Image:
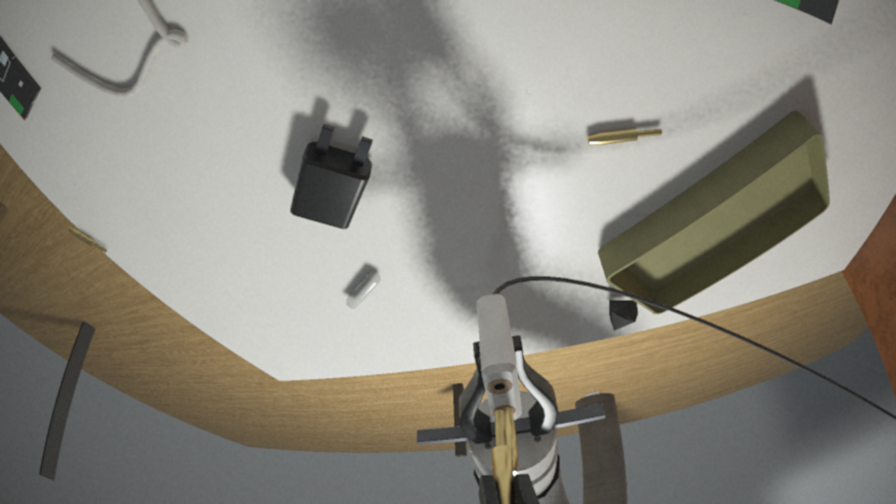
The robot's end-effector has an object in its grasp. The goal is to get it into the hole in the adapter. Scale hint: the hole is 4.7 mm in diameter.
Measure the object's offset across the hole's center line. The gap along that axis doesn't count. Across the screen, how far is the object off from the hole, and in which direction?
1.2 mm to the left

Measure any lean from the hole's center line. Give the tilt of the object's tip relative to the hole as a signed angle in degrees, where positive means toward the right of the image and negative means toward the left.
+1.9°

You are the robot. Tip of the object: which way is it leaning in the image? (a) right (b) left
a

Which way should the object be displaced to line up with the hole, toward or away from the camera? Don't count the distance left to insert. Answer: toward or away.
toward

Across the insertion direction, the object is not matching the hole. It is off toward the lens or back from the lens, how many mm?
Back from the lens, 8.9 mm.
